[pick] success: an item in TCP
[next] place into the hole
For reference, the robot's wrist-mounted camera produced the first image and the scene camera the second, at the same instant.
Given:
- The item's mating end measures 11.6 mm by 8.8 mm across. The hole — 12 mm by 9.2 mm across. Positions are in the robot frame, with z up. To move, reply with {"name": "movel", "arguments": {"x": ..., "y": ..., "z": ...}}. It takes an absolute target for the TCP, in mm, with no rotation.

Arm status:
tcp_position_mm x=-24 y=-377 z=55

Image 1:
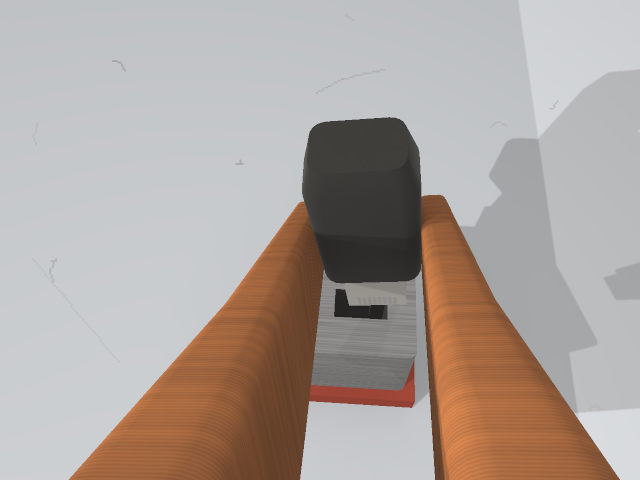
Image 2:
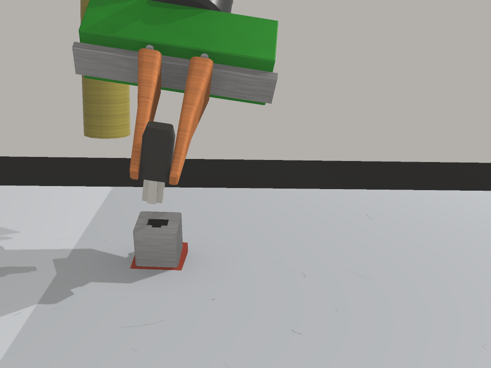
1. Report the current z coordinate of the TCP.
55 mm
